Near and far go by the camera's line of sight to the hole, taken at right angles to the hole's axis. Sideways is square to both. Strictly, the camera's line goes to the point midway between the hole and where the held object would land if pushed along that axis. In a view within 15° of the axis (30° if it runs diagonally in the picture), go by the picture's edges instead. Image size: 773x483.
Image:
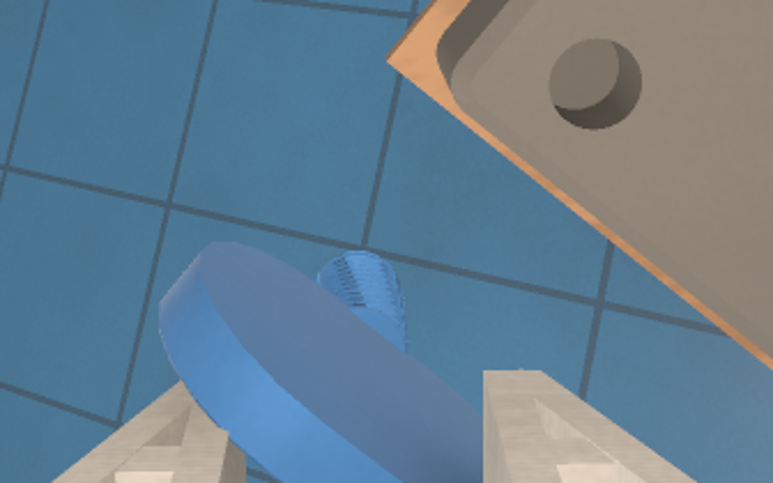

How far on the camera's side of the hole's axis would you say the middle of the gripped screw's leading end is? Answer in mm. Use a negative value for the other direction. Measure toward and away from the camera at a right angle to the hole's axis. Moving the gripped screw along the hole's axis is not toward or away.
-6
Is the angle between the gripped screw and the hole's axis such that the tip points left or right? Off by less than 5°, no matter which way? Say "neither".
neither
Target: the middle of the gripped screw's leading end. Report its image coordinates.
(357, 291)
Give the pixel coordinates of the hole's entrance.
(595, 84)
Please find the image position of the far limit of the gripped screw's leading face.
(374, 328)
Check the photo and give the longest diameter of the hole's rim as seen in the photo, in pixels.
94 px
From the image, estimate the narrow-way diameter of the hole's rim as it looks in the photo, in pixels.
89 px
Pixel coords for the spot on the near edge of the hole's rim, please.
(578, 42)
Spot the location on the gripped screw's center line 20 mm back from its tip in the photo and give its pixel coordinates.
(359, 387)
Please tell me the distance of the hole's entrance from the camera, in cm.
11.6 cm
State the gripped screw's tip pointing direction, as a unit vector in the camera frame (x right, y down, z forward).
[0.02, -0.19, 0.98]
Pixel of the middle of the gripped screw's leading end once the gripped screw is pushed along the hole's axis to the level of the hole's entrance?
(356, 250)
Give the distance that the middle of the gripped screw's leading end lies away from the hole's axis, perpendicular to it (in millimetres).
28 mm
